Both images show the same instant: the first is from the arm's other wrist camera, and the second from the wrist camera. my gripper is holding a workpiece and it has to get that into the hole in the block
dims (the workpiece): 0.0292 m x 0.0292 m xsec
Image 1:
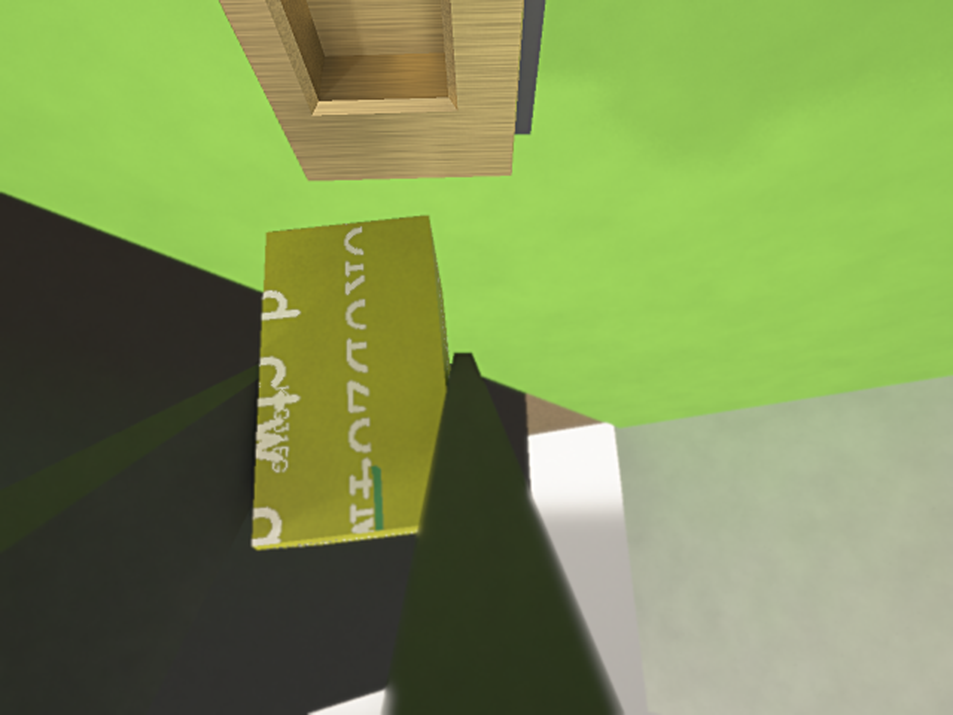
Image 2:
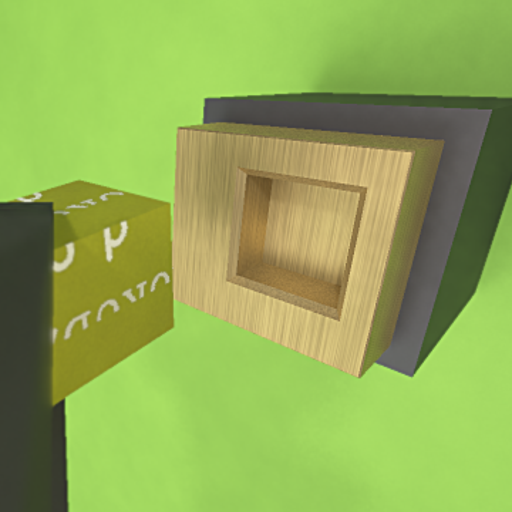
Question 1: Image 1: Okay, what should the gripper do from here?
Tilt the workpiece's tail end 5.5 degrees to the left, pivoting on its tip. Move the workpiece 0.003 m to the left and 0.019 m toward the viewer. Then slide it straight in.

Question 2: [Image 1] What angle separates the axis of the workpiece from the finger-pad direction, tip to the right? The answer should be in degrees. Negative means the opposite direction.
-5.5
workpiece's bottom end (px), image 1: (366, 264)
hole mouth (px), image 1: (368, 42)
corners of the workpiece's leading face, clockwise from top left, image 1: (270, 231), (426, 214), (440, 289), (320, 302)
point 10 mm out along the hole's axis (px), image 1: (364, 78)
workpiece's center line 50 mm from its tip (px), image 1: (377, 515)
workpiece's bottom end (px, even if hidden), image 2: (126, 250)
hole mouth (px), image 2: (286, 241)
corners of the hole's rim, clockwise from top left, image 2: (242, 175), (356, 194), (333, 311), (232, 276)
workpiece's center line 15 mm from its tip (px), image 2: (75, 273)
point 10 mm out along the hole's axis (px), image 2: (266, 250)
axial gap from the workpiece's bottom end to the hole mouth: 0.039 m
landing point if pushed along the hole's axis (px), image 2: (224, 217)
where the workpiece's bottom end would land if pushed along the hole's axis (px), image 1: (377, 122)
